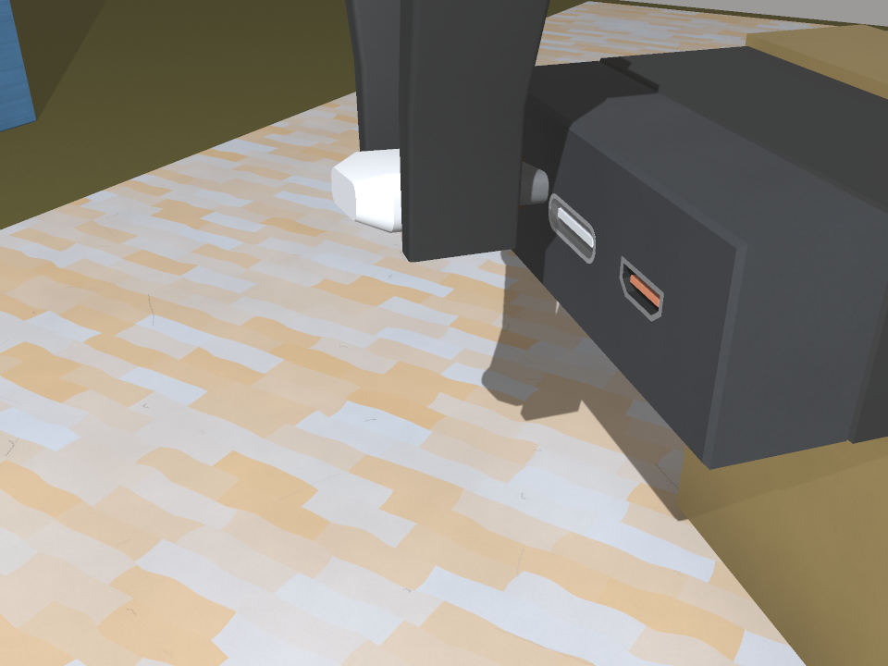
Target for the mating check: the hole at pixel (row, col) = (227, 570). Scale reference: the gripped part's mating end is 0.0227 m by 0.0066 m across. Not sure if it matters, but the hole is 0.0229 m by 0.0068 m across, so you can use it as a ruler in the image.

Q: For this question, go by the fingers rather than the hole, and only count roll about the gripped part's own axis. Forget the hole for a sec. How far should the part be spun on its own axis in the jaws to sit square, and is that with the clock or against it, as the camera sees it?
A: 6.3 degrees with the clock

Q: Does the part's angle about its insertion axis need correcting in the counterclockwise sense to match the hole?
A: No.

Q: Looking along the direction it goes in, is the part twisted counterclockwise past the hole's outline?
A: Yes.

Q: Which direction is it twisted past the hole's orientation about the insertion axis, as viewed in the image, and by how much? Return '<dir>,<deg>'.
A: counterclockwise,6.2

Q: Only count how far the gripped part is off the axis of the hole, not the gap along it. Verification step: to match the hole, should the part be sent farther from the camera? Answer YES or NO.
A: YES

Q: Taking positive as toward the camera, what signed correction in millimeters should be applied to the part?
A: -1.3 mm

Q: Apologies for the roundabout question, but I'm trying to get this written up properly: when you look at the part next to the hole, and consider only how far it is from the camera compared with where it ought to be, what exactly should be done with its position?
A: Move it farther from the camera

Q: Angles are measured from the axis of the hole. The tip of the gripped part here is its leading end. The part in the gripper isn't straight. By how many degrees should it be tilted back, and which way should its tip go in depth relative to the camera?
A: 4.6°, tip toward the camera

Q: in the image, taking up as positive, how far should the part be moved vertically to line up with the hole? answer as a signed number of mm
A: -11.9 mm

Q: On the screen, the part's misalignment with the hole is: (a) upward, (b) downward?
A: (a) upward

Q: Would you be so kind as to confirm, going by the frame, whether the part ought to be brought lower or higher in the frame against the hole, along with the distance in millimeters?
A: Lower, 11.9 mm
